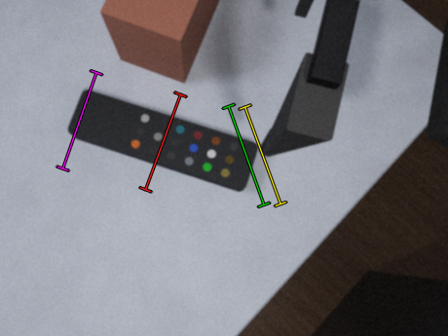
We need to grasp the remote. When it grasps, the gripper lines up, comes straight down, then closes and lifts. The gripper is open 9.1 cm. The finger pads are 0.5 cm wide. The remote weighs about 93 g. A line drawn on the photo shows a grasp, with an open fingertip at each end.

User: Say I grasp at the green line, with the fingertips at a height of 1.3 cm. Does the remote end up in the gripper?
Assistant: No
